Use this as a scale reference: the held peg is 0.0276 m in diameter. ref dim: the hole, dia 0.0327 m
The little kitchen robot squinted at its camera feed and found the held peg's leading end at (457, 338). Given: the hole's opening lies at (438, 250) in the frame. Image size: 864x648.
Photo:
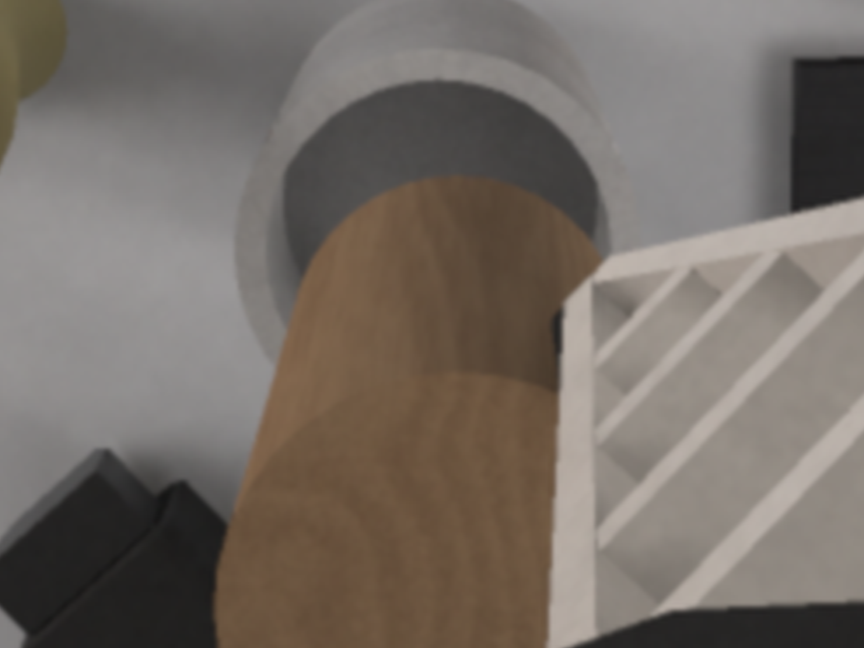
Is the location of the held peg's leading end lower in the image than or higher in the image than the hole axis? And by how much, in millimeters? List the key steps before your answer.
Tip at (457, 338), hole at (438, 250)
Gap along the axis ≈ 26.7 mm
Pushed straight in, it lands at (457, 268)
Its miss has a component of 18.0 px down in the image
Scale that way ≈ 10.4 px/mm
Offset = 18.0 / 10.4 = 1.7 mm
Answer: 1.7 mm lower
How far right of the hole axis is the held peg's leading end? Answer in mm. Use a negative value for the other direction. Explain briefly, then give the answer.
Tip at (457, 338), hole at (438, 250)
Gap along the axis ≈ 26.7 mm
Pushed straight in, it lands at (457, 268)
Its miss has a component of 19.1 px right
Scale that way ≈ 10.59 px/mm
Offset = 19.1 / 10.59 = 1.8 mm
Answer: 1.8
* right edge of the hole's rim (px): (610, 249)
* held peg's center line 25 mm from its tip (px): (457, 424)
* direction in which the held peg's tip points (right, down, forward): [-0.04, -0.12, 0.99]
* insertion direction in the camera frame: [-0.04, -0.12, 0.99]
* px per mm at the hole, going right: 10.6
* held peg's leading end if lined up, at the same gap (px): (435, 318)
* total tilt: 0°
